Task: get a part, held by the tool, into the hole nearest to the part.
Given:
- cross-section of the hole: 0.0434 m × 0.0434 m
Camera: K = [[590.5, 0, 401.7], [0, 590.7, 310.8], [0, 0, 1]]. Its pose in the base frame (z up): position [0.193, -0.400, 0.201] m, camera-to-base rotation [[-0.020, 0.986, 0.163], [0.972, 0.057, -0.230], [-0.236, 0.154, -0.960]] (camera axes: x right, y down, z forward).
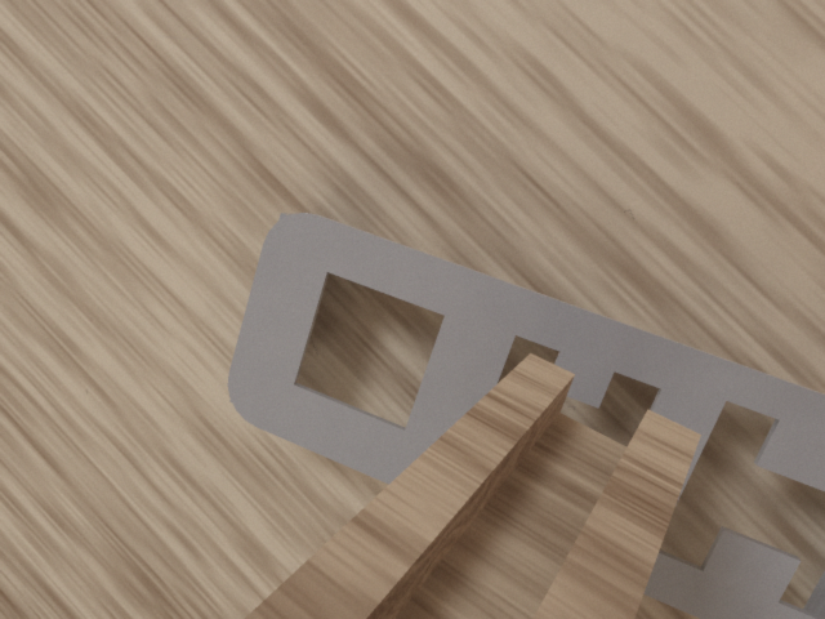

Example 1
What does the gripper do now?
Swing the part's rear end 22 degrees right and 8 degrees toward the camera, pivoting on its leading end. Shift the part 5.5 mm left and 1.7 mm away from the camera. Then guide it straight in.
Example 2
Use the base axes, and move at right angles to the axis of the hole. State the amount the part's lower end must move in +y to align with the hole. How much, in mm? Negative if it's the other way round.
-5.1
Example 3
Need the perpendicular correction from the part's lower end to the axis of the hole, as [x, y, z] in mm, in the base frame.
[2.5, -5.1, 0.0]
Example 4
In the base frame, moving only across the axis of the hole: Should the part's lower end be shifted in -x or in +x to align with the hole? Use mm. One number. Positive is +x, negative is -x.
2.5
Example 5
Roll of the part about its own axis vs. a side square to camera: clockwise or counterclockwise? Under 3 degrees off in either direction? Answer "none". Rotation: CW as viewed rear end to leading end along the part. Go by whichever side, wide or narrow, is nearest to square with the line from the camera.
Counterclockwise
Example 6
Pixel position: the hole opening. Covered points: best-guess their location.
[559, 427]
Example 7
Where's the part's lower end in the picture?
[583, 455]
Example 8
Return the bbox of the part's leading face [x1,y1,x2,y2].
[496, 364, 692, 542]
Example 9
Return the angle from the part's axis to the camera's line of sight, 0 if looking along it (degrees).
36 degrees
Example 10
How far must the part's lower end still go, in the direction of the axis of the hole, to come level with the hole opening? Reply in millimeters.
25.9 mm
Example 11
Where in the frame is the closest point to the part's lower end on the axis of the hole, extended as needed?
[561, 462]
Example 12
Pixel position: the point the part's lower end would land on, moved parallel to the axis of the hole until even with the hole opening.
[578, 421]
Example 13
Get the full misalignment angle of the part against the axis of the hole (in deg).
23 degrees
